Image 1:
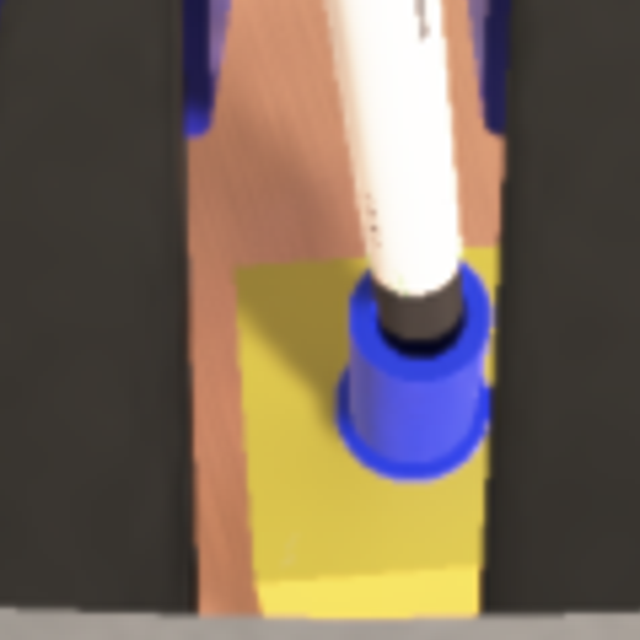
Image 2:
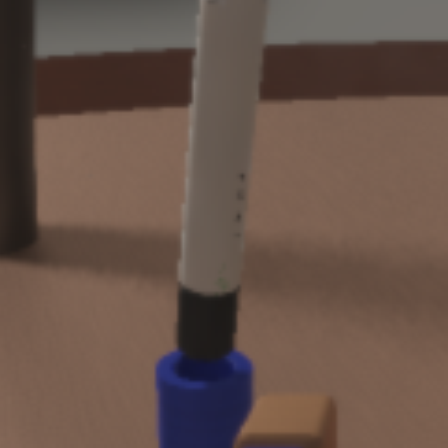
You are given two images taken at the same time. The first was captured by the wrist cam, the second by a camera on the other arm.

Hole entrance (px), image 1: (420, 314)
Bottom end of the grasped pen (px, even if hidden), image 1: (419, 303)
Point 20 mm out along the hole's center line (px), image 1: (425, 256)
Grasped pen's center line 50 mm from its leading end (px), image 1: (391, 79)
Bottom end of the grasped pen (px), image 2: (205, 349)
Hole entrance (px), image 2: (204, 366)
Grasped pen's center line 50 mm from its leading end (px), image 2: (228, 65)
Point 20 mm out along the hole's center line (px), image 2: (203, 256)
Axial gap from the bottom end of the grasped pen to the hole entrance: 3.4 mm
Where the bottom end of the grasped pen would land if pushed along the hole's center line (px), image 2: (205, 367)
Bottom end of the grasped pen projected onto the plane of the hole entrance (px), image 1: (418, 313)
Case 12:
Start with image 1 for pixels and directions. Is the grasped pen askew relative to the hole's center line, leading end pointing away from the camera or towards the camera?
Towards
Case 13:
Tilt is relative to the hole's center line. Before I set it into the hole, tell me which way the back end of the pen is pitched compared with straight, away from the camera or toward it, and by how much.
Away from the camera by 6°
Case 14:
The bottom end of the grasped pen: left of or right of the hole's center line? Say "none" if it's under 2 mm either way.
none
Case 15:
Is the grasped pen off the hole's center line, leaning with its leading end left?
No
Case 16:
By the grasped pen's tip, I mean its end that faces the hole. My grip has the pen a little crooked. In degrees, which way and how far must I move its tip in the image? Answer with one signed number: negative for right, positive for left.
5°
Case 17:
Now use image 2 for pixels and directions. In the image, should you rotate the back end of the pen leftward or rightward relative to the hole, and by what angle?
Leftward, 4°
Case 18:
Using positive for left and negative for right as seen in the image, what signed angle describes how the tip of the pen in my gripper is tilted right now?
4°
